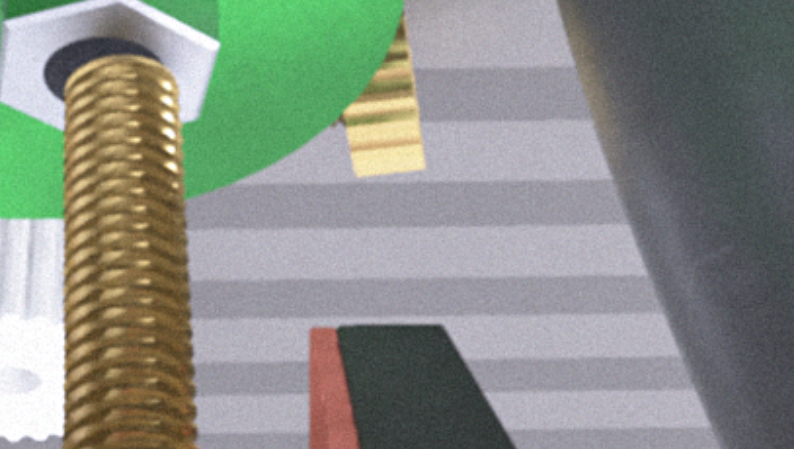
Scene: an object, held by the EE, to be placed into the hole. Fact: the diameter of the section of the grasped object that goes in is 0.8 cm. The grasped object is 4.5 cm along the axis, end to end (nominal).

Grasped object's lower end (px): (122, 89)
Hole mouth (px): (104, 76)
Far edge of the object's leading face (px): (120, 123)
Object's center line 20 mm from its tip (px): (128, 357)
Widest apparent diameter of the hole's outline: 123 px
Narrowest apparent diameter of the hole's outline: 76 px
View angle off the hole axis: 52°
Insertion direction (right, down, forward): [-0.01, -0.75, 0.66]
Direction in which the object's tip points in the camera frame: [-0.05, -0.75, 0.66]
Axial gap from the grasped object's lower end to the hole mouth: 1.2 mm
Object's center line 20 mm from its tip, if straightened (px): (114, 358)
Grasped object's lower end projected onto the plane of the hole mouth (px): (122, 74)
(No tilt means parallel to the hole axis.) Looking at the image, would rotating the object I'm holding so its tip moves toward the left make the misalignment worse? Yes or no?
Yes
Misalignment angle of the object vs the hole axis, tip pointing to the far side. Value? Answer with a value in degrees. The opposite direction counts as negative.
0
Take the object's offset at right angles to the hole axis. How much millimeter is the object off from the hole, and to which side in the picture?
1.2 mm to the right
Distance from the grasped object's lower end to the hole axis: 1.2 mm
